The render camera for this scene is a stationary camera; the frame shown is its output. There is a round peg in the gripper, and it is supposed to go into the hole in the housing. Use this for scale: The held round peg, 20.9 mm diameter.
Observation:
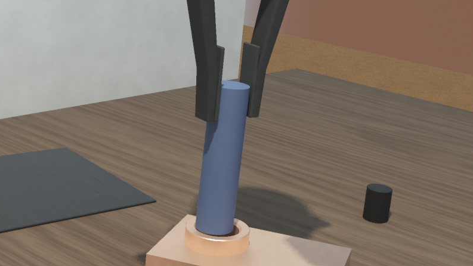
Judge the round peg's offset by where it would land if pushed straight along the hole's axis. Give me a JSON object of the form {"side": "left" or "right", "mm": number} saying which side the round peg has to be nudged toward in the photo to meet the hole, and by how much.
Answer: {"side": "right", "mm": 2.1}
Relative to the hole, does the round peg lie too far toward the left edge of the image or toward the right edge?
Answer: It lies too far toward the left edge.
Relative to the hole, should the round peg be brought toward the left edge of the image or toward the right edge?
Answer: It should be brought toward the right edge.
